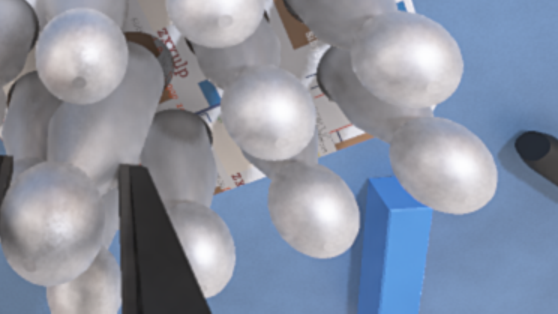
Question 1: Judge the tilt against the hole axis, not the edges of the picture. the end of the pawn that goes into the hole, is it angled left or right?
right

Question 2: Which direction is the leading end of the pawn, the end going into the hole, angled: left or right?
right

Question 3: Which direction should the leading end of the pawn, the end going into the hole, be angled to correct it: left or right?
left

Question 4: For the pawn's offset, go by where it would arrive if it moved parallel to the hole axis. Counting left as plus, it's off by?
2 mm

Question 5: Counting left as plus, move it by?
-2 mm

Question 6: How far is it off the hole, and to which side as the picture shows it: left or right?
2 mm to the left

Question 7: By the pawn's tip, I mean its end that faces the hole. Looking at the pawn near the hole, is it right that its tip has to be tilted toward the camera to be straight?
Yes

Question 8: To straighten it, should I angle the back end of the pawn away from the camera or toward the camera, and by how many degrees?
Away from the camera, 6 degrees

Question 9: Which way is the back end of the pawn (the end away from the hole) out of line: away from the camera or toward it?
Toward it
